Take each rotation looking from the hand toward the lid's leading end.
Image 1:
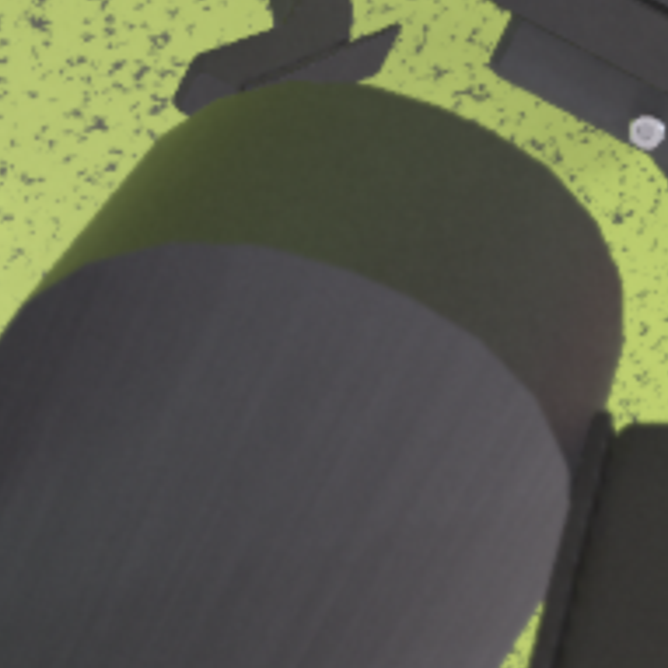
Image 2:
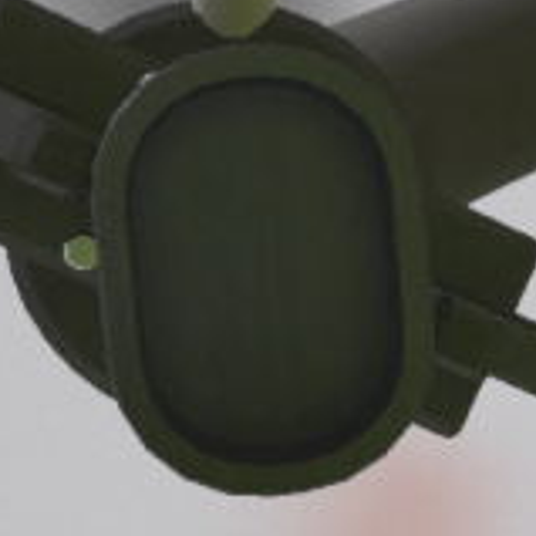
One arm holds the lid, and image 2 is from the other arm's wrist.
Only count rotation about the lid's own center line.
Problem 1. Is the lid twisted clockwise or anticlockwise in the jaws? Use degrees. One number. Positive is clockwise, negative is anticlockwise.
29.7
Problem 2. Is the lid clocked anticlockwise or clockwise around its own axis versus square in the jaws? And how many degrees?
29.7° clockwise
